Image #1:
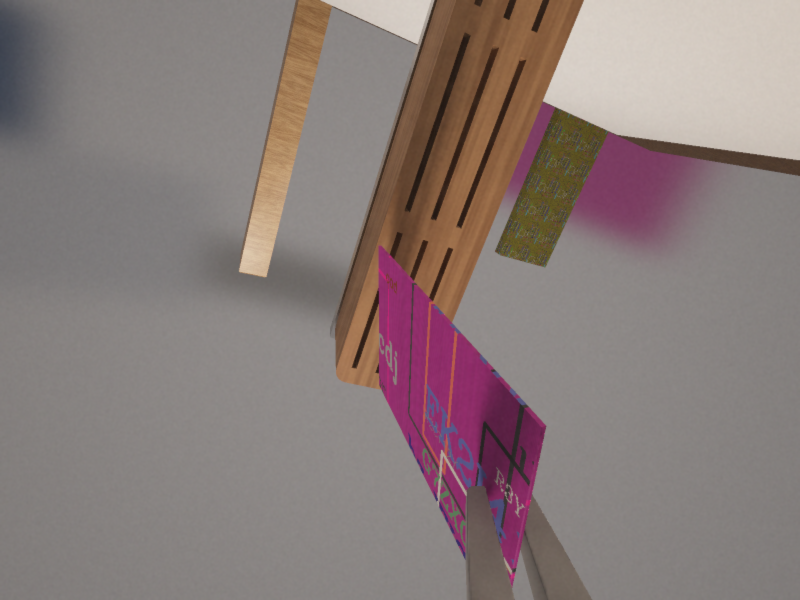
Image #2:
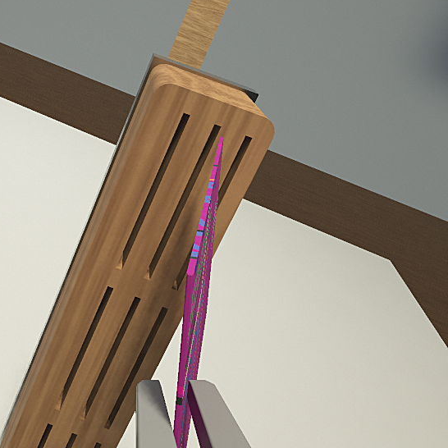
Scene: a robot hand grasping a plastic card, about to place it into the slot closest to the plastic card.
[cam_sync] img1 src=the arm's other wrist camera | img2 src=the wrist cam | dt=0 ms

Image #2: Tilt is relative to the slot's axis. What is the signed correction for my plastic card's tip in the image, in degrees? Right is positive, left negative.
-9°
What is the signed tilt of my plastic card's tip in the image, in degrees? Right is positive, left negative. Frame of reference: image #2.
9°
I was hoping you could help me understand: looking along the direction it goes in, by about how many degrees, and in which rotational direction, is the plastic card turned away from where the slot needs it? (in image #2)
19° counterclockwise
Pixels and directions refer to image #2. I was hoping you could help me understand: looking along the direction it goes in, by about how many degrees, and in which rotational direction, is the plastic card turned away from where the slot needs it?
19° counterclockwise
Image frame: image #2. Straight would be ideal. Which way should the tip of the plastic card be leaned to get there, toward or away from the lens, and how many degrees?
Toward the lens, 7°
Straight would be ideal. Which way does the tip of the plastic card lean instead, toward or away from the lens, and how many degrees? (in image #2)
Away from the lens, 7°
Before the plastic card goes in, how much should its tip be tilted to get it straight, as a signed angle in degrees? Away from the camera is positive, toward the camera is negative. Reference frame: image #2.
-7°
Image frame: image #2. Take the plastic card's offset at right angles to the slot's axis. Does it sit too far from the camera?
No.
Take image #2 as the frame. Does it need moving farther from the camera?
Yes.
